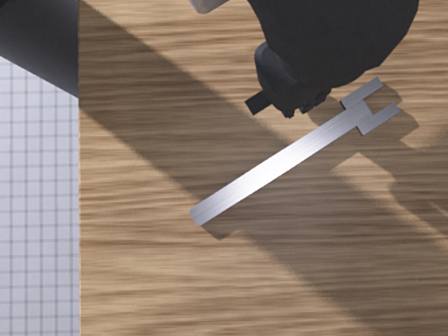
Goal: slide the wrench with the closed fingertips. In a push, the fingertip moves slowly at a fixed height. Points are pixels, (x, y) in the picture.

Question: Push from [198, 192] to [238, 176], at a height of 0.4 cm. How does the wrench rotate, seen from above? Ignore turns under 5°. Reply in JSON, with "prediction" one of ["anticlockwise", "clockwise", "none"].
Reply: {"prediction": "none"}
